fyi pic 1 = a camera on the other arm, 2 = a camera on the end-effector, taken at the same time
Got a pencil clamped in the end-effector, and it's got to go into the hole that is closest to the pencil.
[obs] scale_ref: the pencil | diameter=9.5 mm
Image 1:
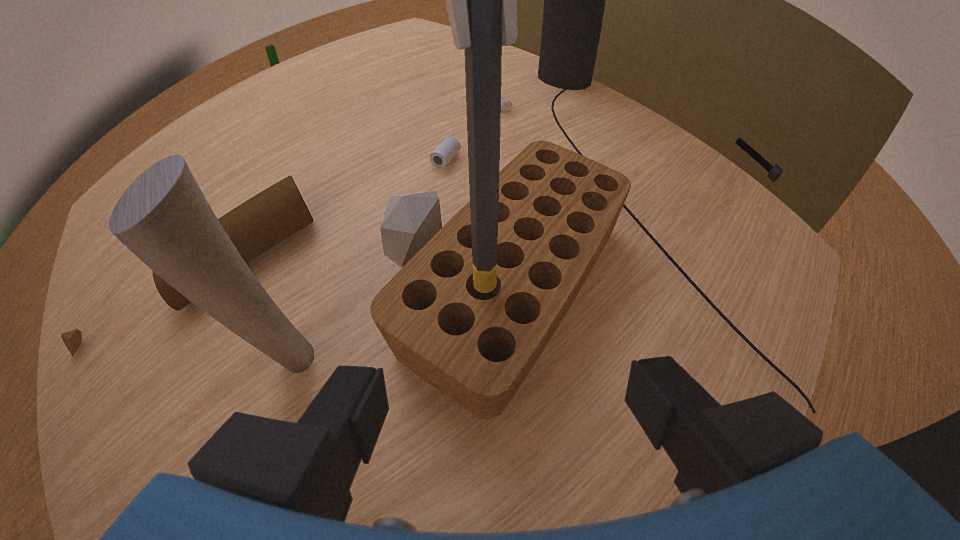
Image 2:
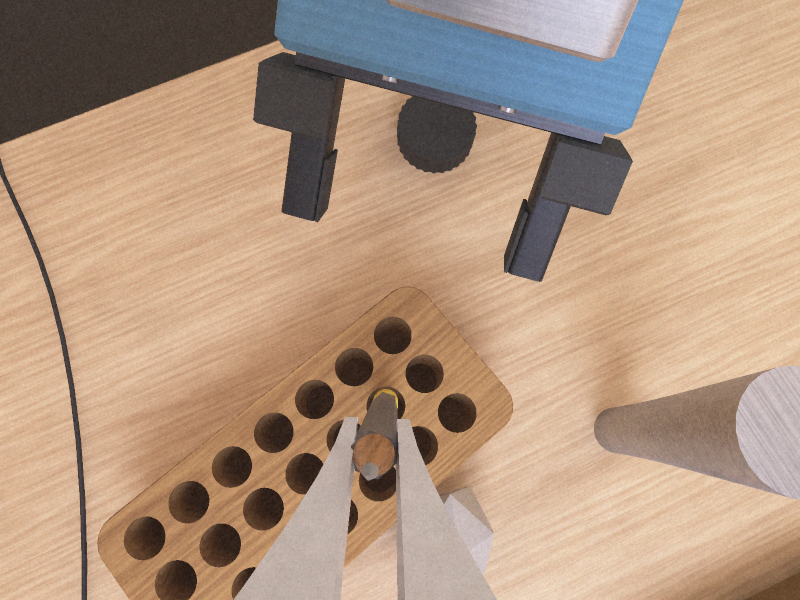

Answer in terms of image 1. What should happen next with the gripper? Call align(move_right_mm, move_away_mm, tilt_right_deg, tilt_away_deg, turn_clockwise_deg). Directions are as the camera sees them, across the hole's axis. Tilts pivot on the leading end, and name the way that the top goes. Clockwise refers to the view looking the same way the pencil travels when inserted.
align(-0.6, 1.6, 1, -8, 0)
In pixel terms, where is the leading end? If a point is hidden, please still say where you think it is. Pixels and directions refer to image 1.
(484, 285)
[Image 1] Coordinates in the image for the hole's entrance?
(483, 284)
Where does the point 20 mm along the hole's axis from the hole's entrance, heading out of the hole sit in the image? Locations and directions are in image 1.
(484, 256)
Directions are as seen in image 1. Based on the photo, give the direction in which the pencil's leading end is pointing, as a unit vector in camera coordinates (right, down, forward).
[0.01, 0.67, 0.74]
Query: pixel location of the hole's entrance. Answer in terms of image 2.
(385, 406)
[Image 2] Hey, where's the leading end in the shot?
(385, 401)
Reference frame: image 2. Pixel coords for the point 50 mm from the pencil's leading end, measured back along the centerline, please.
(382, 416)
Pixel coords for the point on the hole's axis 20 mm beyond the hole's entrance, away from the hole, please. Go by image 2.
(385, 404)
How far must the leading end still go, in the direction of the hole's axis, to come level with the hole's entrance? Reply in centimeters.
0.19 cm
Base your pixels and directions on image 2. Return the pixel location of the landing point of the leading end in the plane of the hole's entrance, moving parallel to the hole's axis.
(385, 401)
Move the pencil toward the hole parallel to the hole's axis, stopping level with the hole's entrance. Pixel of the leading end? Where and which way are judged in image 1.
(484, 288)
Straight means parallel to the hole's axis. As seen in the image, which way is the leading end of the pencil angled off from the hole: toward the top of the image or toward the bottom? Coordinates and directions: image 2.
top
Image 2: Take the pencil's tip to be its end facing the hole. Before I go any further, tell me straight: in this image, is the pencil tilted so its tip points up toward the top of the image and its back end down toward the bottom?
Yes
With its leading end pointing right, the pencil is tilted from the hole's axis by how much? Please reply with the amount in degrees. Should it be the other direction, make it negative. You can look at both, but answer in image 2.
1
